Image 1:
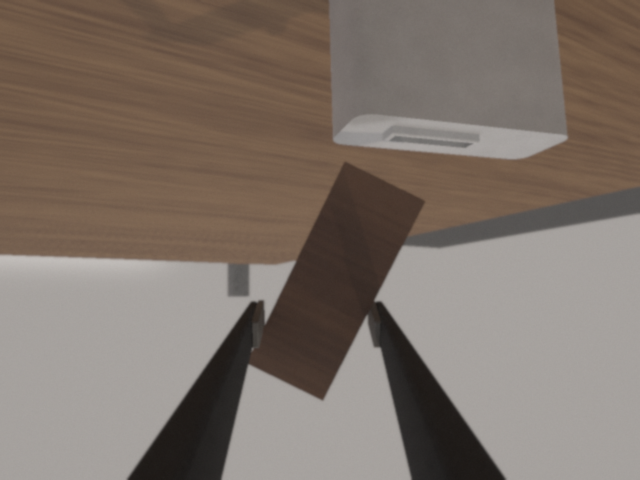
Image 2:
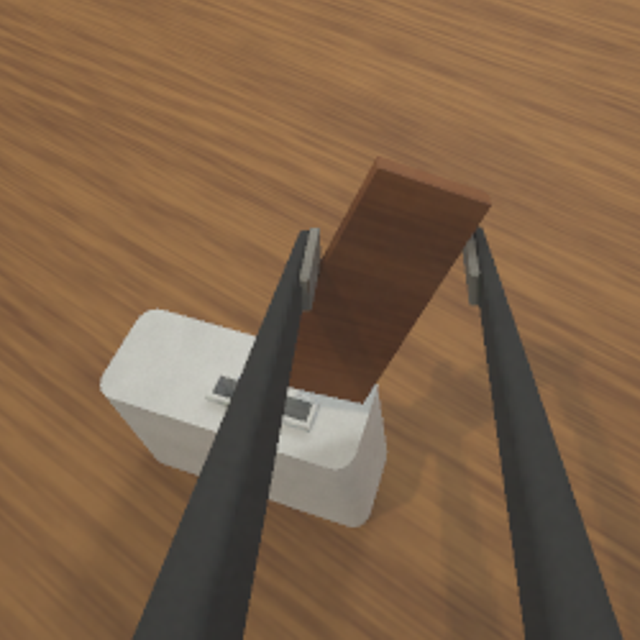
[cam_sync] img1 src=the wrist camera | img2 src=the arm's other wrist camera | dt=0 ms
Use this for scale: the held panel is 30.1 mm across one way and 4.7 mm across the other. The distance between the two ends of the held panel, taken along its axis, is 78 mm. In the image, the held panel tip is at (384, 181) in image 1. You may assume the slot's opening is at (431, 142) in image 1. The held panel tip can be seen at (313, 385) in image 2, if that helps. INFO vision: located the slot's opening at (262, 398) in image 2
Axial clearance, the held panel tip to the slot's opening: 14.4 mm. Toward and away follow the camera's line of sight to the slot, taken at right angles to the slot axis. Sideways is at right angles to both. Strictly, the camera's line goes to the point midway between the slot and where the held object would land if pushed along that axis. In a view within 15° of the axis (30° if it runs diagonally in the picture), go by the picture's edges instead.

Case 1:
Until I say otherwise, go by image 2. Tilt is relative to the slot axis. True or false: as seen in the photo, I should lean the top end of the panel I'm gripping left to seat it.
True
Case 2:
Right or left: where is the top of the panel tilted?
right
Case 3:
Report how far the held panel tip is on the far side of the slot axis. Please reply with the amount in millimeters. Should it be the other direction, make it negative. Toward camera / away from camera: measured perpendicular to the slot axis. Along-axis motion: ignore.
-10
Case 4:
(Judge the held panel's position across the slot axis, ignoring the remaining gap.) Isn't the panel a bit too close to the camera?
Yes
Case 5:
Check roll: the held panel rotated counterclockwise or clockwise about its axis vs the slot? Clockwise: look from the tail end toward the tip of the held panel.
counterclockwise
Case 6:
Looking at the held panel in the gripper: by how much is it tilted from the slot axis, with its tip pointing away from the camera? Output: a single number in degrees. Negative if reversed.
-0.9
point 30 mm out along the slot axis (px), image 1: (436, 226)
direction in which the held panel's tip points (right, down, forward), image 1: [0.44, -0.89, -0.11]
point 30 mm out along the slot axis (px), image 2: (242, 353)
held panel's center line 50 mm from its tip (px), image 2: (386, 262)
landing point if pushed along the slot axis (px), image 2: (319, 406)
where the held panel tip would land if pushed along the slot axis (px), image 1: (382, 140)
